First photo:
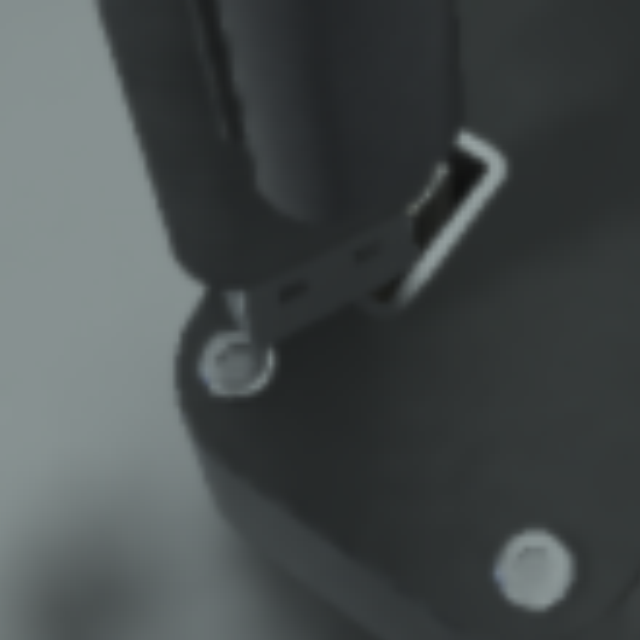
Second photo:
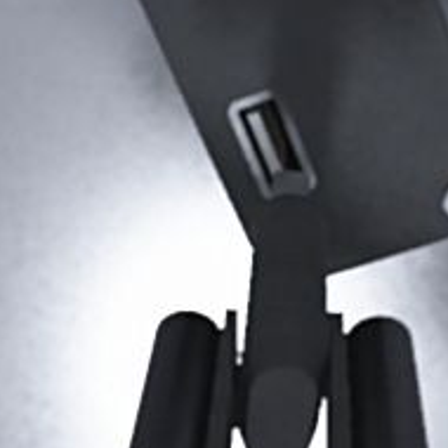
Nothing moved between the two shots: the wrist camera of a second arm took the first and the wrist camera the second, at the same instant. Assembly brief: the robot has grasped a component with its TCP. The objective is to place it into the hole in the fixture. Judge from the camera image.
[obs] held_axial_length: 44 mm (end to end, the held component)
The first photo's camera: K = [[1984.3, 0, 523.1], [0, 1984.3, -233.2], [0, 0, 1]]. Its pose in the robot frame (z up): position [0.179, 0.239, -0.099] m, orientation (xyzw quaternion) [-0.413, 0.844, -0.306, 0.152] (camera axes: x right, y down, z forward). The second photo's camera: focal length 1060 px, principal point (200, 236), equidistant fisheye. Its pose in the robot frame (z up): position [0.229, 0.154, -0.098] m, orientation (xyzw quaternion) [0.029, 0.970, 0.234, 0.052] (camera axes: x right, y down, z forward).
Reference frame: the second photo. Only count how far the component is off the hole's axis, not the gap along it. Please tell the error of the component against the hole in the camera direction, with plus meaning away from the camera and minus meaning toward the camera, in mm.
+8.0 mm
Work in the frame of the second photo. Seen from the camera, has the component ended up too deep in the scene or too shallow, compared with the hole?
Too deep
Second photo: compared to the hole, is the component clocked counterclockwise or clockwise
clockwise
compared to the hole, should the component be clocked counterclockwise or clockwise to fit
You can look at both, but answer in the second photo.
counterclockwise
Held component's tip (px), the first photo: (322, 283)
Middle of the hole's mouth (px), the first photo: (410, 215)
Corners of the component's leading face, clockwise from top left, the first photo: (224, 298), (386, 214), (418, 268), (253, 355)
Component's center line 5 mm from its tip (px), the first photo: (315, 248)
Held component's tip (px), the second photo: (287, 213)
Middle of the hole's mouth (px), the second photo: (272, 147)
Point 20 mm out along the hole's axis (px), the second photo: (268, 215)
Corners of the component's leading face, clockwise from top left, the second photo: (274, 169), (309, 172), (300, 255), (266, 252)
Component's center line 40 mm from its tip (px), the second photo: (281, 395)
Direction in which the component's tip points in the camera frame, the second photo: [0.09, -0.46, 0.88]
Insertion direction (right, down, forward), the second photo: [0.09, -0.46, 0.88]
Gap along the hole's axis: 2.6 mm
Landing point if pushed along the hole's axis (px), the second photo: (287, 204)
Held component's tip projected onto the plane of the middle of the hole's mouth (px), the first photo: (325, 300)
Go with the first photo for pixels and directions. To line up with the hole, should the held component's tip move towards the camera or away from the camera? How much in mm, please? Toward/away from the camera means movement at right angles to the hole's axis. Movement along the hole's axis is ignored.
Away, 5.2 mm
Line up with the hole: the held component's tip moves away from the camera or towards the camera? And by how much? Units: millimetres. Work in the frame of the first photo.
Away, 5.2 mm
